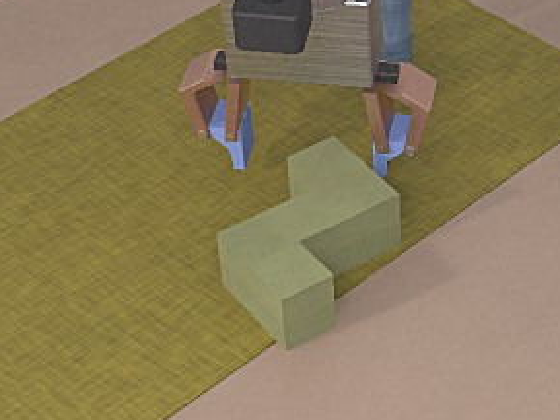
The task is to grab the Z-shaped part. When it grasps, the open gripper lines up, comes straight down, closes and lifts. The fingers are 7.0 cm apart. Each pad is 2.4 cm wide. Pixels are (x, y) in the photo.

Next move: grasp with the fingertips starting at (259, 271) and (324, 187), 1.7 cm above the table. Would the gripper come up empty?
Yes
